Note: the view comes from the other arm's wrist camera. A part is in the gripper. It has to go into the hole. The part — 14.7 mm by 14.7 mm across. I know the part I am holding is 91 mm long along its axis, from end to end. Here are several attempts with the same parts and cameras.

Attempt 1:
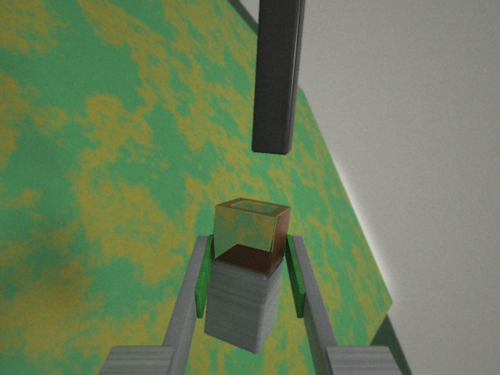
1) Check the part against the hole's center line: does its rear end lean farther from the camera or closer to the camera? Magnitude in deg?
8° closer
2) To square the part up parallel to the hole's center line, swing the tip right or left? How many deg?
3° left
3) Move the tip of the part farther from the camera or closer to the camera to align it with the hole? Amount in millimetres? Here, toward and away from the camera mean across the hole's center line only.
5.7 mm closer
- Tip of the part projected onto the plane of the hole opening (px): [265, 204]

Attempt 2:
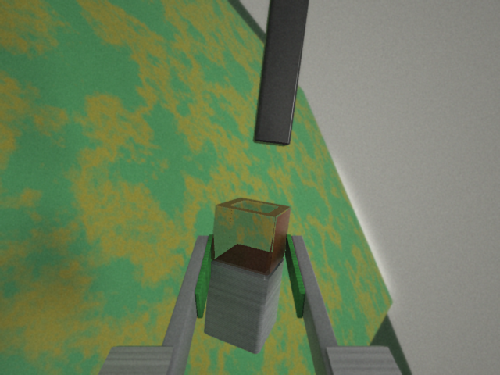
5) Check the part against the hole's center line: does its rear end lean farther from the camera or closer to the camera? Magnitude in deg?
2° farther
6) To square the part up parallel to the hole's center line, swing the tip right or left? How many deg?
0°
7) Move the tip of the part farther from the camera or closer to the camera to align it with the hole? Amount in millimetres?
8.9 mm closer
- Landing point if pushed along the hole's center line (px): [263, 202]

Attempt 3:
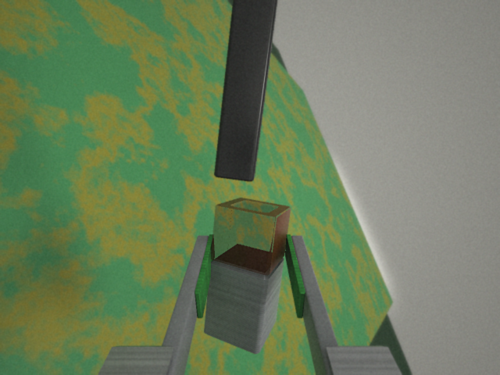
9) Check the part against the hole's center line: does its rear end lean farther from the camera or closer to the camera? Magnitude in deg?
0°
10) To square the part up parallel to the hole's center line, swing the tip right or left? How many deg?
1° right
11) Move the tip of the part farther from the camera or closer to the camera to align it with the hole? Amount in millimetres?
3.4 mm farther
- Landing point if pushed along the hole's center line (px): [232, 205]

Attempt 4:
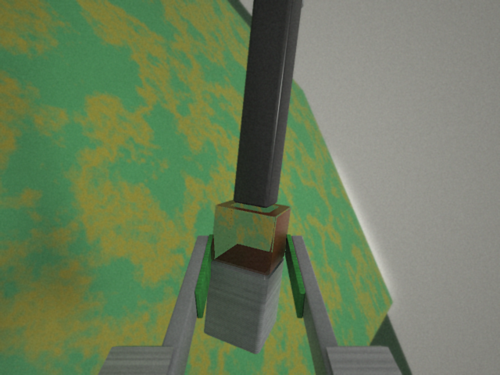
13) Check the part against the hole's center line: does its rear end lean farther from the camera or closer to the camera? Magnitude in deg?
0°
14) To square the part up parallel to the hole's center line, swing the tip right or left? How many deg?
0°
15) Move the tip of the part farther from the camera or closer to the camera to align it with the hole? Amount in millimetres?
0.0 mm
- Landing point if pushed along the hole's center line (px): [255, 205]
